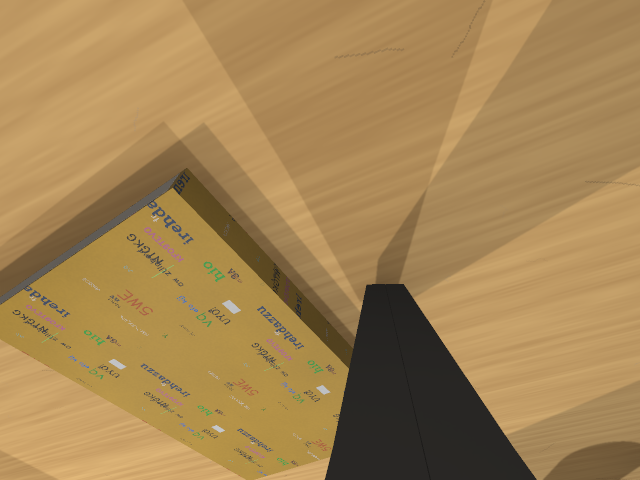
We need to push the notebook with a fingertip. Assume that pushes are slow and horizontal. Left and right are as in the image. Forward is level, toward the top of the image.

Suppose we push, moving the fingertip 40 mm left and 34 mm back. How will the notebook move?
It slides, and turns clockwise by about 15° (seen from above).

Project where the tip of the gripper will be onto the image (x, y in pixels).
[265, 367]

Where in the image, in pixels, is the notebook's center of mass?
[227, 372]

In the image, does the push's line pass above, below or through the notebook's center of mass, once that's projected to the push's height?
Below it
